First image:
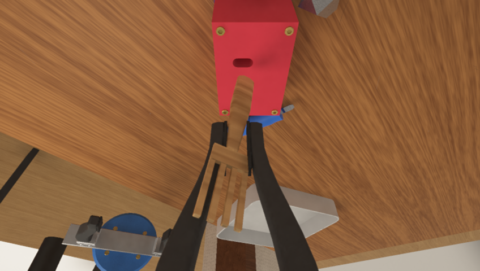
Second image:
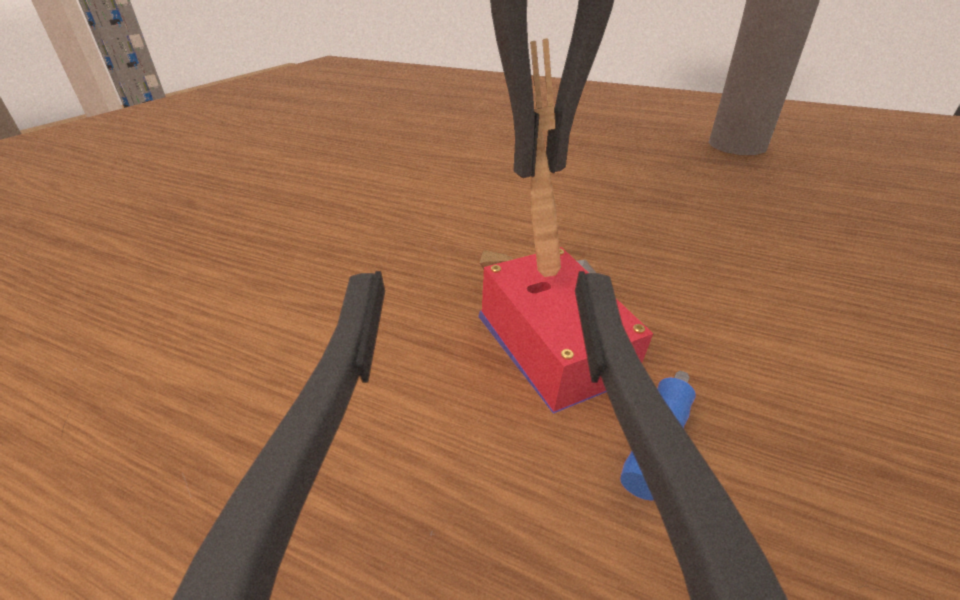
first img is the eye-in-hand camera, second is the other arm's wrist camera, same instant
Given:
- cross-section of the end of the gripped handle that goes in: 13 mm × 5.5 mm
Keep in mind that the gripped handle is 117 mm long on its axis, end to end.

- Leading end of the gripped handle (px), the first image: (246,78)
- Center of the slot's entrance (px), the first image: (242,62)
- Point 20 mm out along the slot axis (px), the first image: (243,79)
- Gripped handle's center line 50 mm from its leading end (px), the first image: (238,116)
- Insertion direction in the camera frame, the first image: [0.00, -0.78, 0.62]
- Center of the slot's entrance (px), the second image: (539,287)
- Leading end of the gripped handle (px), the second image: (549,274)
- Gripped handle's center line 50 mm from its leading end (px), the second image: (541,190)
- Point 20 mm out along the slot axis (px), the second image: (543,259)
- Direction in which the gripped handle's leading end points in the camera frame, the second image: [0.16, 0.83, 0.53]
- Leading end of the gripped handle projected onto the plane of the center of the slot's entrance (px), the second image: (547,291)
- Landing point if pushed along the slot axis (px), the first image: (245,68)
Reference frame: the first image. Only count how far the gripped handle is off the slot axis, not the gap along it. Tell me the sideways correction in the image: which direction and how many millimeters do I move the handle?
Left, 2.1 mm
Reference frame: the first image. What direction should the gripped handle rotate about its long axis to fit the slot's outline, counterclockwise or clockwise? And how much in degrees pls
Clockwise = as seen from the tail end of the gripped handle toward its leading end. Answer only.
Counterclockwise, 24°
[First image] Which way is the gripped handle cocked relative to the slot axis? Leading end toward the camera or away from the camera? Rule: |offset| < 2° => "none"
Away
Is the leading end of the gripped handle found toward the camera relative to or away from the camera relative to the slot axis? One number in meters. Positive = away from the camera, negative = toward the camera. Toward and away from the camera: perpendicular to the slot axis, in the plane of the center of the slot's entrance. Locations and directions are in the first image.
+0.0052
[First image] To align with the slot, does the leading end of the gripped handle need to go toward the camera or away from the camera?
Toward
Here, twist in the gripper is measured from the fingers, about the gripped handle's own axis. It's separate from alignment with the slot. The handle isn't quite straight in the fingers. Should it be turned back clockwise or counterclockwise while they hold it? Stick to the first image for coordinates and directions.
It should be turned back counterclockwise, 25 degrees.
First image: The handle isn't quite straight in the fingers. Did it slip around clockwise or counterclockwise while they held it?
It slipped around clockwise, 25 degrees.
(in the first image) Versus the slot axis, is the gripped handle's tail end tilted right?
No
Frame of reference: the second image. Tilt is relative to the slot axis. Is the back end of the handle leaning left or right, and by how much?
Left, 13°
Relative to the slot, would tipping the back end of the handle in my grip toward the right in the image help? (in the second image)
Yes
